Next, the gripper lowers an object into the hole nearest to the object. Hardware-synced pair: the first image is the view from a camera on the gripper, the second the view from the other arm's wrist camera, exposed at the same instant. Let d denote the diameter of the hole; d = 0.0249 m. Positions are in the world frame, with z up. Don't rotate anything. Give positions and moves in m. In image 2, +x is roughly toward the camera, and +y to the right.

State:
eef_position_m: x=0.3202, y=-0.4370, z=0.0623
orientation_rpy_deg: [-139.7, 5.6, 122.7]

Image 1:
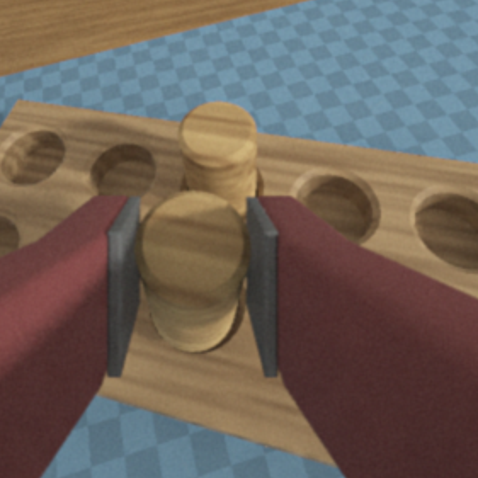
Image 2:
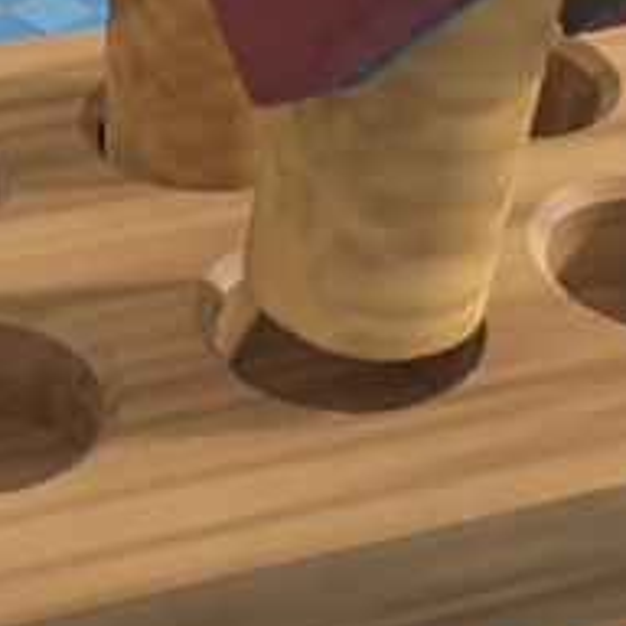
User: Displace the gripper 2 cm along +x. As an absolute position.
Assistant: x=0.3402, y=-0.4370, z=0.0623
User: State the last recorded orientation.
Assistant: [-139.7, 5.6, 122.7]
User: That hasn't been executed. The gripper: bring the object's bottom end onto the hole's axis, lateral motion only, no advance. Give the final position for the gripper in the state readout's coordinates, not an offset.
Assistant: x=0.3169, y=-0.4382, z=0.0623
